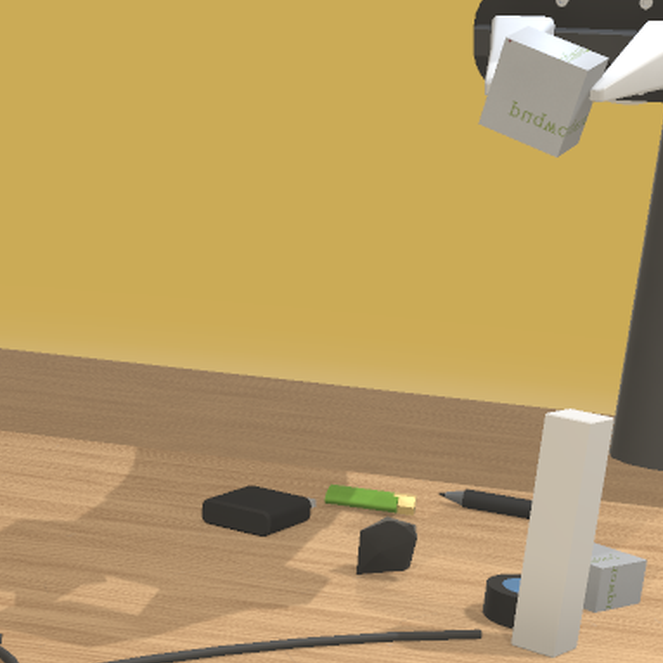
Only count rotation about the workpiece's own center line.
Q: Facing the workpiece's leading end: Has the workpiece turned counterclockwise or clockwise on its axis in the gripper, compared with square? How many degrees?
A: Clockwise, 17°
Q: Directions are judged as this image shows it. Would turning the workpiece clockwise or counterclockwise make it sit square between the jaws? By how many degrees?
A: Counterclockwise, 17°
